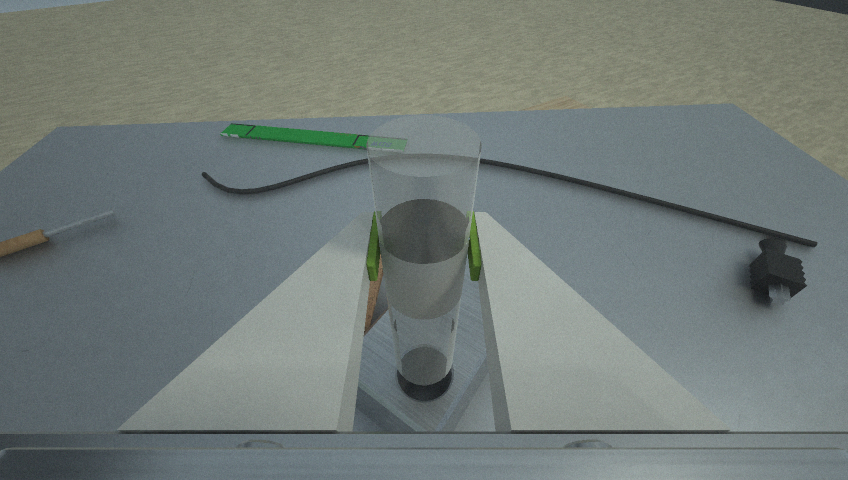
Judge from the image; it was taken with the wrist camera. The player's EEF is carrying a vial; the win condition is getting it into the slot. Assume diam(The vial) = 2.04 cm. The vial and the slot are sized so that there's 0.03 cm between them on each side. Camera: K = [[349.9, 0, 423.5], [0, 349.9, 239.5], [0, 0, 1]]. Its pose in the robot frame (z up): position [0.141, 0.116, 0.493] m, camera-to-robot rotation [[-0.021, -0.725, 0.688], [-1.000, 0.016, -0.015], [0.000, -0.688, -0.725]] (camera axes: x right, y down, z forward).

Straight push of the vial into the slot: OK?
Yes. It's lined up and straight, so slide it straight in.
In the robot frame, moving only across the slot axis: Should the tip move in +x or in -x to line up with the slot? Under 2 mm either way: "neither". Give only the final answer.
neither
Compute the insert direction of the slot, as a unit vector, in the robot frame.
[0.00, 0.00, -1.00]
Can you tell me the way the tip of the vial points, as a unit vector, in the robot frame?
[0.00, 0.00, -1.00]
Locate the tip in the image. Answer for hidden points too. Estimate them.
[424, 357]
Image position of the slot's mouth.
[424, 371]
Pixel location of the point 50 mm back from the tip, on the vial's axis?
[424, 269]
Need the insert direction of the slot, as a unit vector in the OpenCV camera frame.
[0.00, 0.69, 0.73]
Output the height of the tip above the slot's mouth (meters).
0.0123 m
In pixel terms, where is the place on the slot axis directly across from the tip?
[424, 357]
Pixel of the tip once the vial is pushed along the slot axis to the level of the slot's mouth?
[424, 371]
